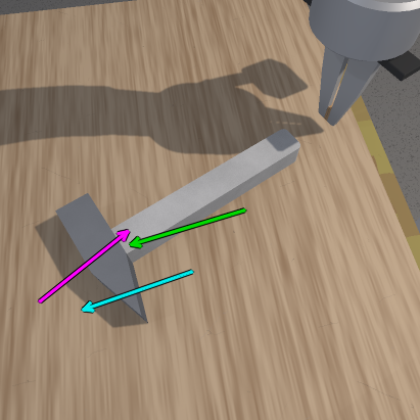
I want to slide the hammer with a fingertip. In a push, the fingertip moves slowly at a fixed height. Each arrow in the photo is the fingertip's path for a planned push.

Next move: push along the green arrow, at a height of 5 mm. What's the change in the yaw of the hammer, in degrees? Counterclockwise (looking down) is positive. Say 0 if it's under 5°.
33
